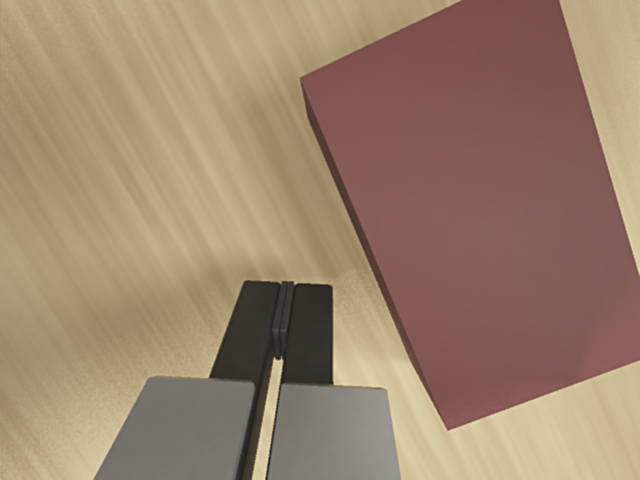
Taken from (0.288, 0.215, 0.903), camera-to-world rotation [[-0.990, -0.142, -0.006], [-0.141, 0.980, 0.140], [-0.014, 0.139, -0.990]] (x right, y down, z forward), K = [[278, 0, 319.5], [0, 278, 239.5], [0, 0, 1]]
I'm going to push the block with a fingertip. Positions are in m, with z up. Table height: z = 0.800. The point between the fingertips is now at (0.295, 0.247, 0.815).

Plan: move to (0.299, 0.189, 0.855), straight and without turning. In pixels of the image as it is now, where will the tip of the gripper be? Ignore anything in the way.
(282, 29)

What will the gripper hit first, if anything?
Nothing

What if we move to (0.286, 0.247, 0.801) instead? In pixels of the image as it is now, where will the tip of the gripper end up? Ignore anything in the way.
(318, 287)

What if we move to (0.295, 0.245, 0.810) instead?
(291, 284)
